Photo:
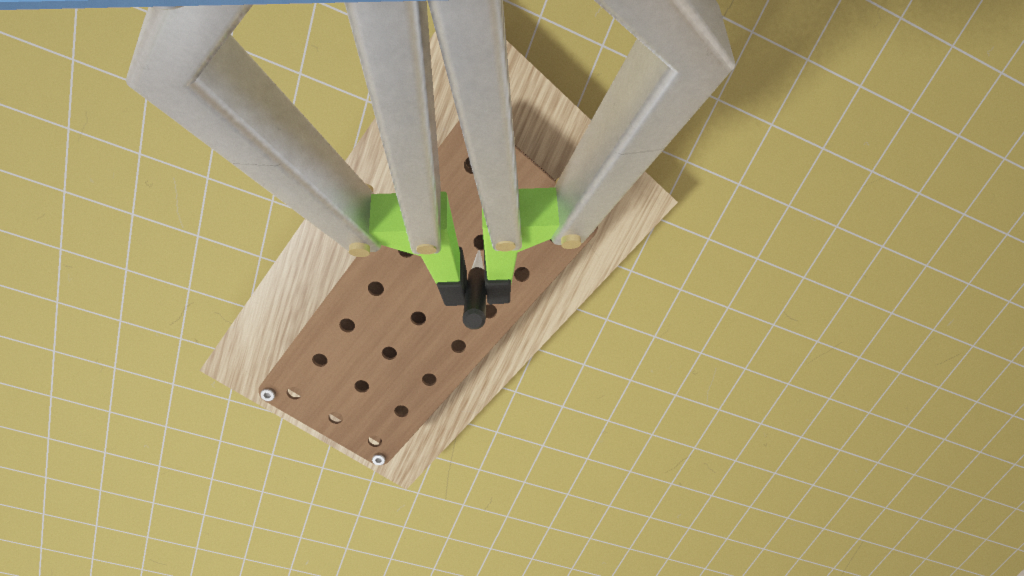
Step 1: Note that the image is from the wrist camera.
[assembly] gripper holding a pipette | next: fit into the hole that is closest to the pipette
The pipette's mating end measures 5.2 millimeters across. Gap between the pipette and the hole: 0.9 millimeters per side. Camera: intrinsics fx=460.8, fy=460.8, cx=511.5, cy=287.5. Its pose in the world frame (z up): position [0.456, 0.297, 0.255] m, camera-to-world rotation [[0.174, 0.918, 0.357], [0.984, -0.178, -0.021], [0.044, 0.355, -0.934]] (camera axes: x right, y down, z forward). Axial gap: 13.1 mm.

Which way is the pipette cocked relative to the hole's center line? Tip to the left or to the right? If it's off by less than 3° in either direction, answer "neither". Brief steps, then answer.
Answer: Tip at x=479, y=251
50 mm back along its center line: x=475, y=298
If it were straight, that would be at x=475, y=298
The difference has a component of 0.4 px to the right
At about 3.33 px/mm, that's 0.4 / 3.33 = 0.1 mm
Its tail end leans asin(0.1 / 50) = 0° that way
Final answer: neither
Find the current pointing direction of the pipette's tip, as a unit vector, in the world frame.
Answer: [0.00, 0.00, -1.00]
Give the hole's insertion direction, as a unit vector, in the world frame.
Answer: [0.00, 0.00, -1.00]
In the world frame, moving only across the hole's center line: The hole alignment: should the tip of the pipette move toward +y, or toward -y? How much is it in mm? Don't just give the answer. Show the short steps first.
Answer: Move to the right ≈ 0.7 mm, along [0.27, 0.96, 0.00]
Move further from the camera ≈ -0.3 mm, along [0.96, -0.27, 0.00]
y: 0.7 × 0.96 + -0.3 × -0.27 = 0.8 mm
Final answer: 0.8 mm +y
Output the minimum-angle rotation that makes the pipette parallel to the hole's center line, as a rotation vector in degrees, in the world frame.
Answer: [0, 0, 0]
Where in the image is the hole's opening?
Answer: x=481, y=242
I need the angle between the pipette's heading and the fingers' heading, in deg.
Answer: 41
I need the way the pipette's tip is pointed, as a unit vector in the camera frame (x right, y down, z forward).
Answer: [-0.05, -0.35, 0.93]
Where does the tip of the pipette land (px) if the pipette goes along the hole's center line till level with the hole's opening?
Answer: x=479, y=243
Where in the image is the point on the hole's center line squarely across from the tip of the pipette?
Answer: x=480, y=251
